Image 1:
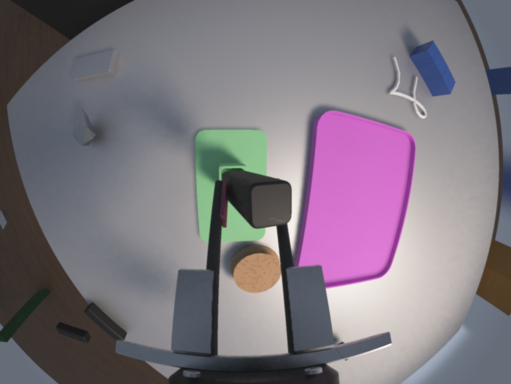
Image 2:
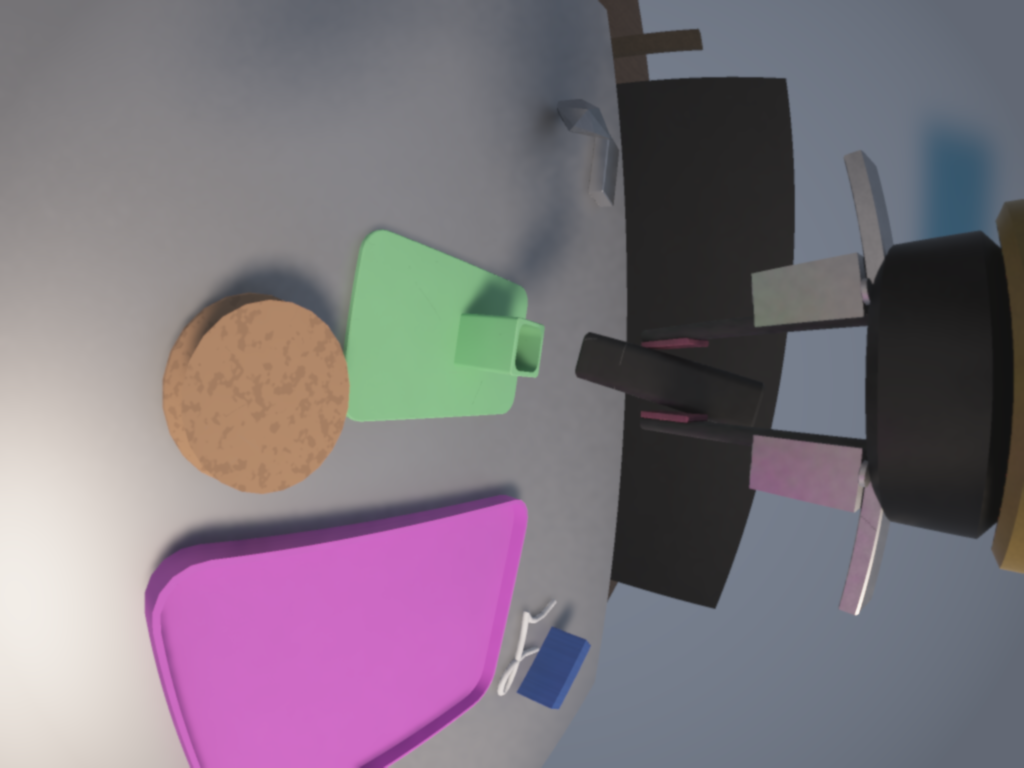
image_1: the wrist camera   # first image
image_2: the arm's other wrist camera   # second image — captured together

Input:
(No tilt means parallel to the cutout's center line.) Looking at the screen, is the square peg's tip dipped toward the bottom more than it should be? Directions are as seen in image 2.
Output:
No
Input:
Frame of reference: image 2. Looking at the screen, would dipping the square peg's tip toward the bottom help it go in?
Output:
Yes
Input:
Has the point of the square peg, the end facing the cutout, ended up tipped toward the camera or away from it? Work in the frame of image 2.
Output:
Toward the camera
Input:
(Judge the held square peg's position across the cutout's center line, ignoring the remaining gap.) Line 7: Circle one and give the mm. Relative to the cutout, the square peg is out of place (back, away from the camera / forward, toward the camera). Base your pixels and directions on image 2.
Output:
Back, away from the camera, 1 mm
